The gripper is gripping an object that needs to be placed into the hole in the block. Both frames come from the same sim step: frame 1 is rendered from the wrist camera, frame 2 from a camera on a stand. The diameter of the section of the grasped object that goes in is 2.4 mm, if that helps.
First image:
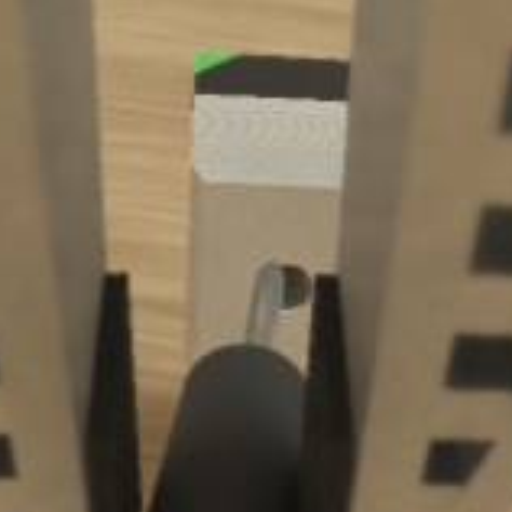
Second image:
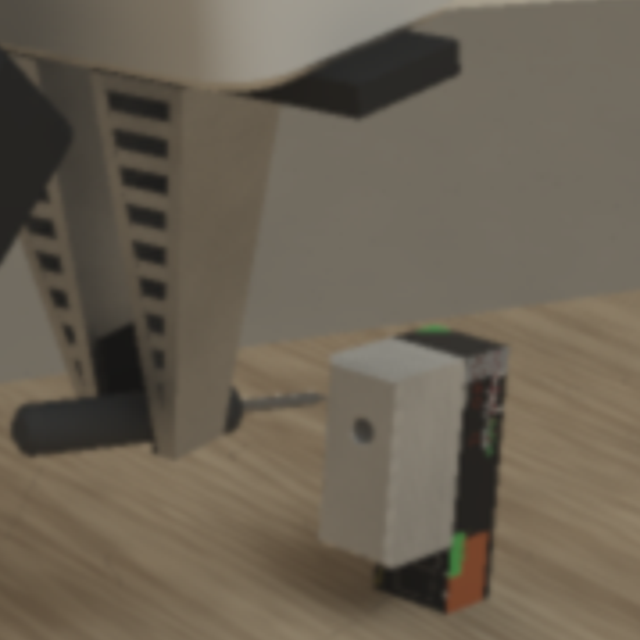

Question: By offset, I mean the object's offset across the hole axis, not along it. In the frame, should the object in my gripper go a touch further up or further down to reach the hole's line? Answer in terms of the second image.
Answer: down

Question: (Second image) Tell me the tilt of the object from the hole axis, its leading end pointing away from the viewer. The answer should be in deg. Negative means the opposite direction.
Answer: -3.8
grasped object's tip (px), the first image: (273, 260)
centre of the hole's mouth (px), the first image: (286, 289)
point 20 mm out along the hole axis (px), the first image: (297, 415)
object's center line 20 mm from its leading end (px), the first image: (251, 374)
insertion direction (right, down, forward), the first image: [0.02, -0.67, 0.74]
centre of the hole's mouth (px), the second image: (362, 431)
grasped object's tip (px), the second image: (326, 397)
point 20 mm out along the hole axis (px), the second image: (289, 454)
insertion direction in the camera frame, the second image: [0.66, -0.17, 0.73]
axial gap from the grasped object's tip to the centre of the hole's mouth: 8.4 mm
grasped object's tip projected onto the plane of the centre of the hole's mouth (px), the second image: (356, 388)
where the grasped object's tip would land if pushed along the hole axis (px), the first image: (270, 215)
